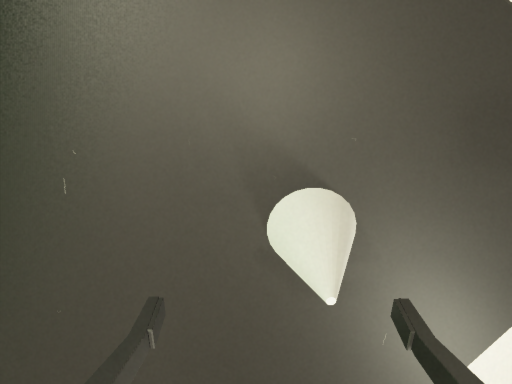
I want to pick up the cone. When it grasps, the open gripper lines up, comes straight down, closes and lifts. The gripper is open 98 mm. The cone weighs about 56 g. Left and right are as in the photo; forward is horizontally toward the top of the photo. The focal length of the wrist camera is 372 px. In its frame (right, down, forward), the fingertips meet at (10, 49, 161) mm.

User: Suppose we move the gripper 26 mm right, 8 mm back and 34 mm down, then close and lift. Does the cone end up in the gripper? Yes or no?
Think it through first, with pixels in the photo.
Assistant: Open fingertips: (230, 274) and (416, 275)
Their height above the table: 45 mm
Way in: clear.
The fingers overlap it by 23 mm from their tips.
Width at the pads: 21 mm
Once gripped, the pads press on it about 20° from head-on.
Weight: about 56 g
Center of mass: (315, 244), 2 mm horizontally from the middle of where it's gripped
The pads can hold that.
Answer: Yes
